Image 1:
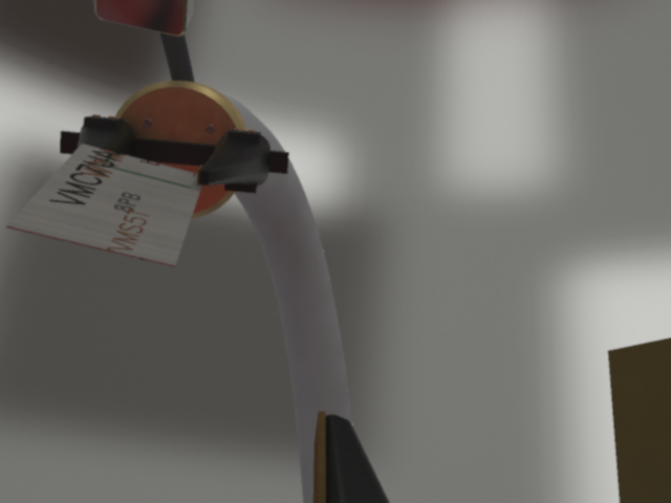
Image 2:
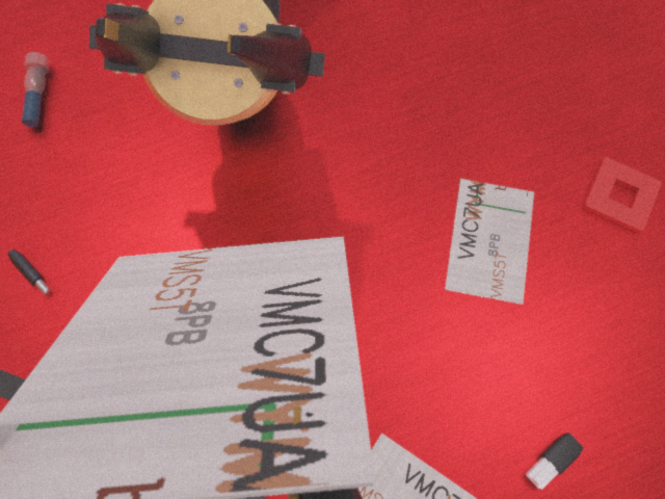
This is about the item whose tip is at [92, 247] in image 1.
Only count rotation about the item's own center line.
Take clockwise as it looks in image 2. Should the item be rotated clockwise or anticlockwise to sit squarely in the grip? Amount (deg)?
Clockwise, 10°
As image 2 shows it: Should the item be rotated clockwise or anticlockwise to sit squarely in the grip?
Clockwise
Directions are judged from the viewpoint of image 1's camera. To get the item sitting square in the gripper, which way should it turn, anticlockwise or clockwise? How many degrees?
Anticlockwise, 10°
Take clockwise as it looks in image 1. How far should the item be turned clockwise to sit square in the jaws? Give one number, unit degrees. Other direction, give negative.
-10
